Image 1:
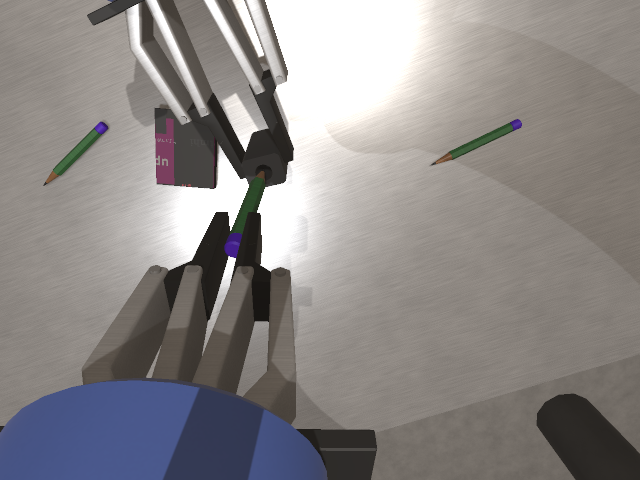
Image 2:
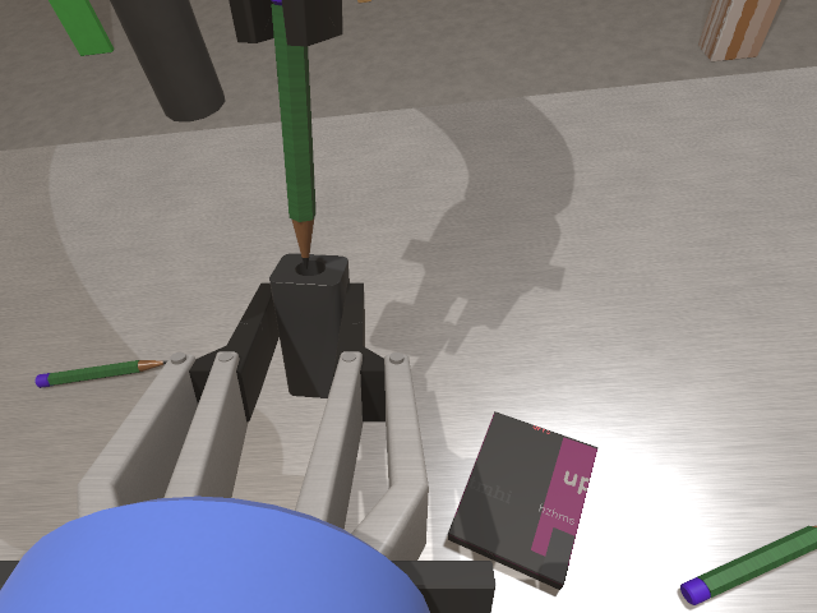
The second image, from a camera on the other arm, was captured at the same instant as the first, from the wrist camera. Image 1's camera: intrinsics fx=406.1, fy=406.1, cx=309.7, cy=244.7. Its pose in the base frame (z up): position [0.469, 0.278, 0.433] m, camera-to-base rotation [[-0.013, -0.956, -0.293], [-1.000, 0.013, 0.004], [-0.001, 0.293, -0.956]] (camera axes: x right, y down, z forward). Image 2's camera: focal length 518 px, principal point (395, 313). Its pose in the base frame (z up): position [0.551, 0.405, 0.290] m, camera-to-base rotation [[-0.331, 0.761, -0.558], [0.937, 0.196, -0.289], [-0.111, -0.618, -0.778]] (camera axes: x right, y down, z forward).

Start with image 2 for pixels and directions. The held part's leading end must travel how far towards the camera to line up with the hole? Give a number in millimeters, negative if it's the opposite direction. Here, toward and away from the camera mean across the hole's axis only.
-2

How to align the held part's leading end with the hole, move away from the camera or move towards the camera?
away

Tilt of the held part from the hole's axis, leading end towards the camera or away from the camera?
away

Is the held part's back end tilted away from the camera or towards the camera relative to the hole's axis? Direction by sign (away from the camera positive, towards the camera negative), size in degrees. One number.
-2
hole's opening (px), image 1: (263, 172)
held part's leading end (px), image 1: (263, 169)
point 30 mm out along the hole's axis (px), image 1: (259, 192)
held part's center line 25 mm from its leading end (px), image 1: (257, 185)
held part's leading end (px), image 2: (306, 268)
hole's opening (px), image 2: (310, 268)
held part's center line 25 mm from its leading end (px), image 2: (302, 209)
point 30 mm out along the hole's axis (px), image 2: (302, 196)
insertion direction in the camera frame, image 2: [0.01, 0.82, 0.58]
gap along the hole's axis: 1 mm
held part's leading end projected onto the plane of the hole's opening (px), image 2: (306, 271)
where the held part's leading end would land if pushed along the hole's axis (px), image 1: (263, 168)
